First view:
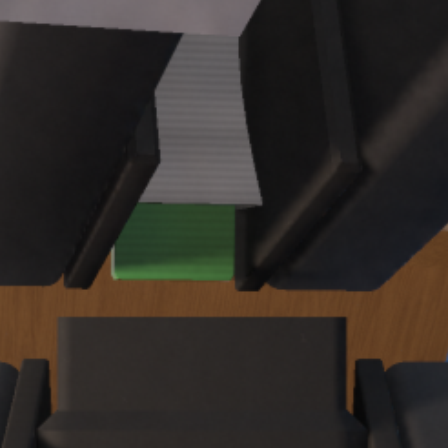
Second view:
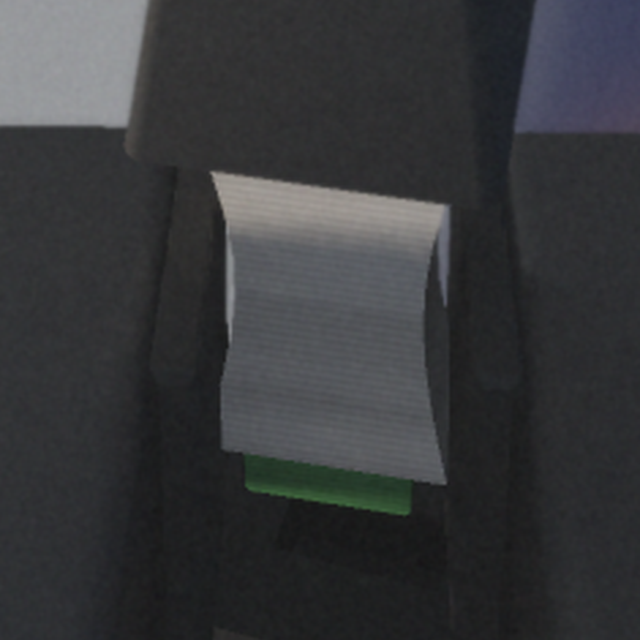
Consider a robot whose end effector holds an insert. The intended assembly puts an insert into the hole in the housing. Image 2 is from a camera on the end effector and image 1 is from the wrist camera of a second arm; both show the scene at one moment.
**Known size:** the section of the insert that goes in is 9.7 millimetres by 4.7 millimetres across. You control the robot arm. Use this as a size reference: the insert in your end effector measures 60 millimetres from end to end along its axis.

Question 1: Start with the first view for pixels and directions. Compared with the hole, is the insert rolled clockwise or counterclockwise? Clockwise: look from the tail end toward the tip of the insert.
counterclockwise
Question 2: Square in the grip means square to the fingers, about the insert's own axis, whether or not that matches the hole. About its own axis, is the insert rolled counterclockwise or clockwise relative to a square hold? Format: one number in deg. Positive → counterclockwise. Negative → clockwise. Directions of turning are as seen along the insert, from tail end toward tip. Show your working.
Across its tip, its midline runs from [115, 279] to [227, 281]
Square in the fingers, that would run from [117, 279] to [225, 281]
So it's rolled about 10° clockwise
Final answer: -10
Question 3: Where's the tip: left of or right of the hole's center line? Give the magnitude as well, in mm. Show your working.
Tip at [171, 280], hole at [202, 319]
Gap along the axis ≈ 3.3 mm
Pushed straight in, it lands at [171, 320]
Its miss has a component of 30.3 px left
Scale that way ≈ 12.31 px/mm
Offset = 30.3 / 12.31 = 2.5 mm
Final answer: left, 2.5 mm
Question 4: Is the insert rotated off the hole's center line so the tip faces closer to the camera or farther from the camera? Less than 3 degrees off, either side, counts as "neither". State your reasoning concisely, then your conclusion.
Tip at [171, 280]
10 mm back along its center line: [173, 158]
If it were straight, that would be at [171, 158]
The difference has a component of 0.6 px closer to the camera
At about 1.71 px/mm, that's 0.6 / 1.71 = 0.4 mm
Its tail end leans asin(0.4 / 10) = 2° that way, so its tip points farther from the camera
Final answer: neither
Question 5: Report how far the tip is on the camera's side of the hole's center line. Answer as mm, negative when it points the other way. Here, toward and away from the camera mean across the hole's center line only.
-1.6
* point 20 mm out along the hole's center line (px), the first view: [202, 73]
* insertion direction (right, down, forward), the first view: [0.00, 1.00, -0.03]
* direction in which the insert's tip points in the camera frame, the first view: [-0.01, 1.00, 0.01]
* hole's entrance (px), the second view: [366, 534]
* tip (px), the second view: [334, 470]
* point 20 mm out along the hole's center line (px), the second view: [373, 320]
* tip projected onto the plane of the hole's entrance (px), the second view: [334, 502]
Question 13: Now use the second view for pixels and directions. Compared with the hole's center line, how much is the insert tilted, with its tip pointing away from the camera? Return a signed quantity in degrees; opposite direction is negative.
2
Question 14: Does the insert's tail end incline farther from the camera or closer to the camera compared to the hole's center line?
closer
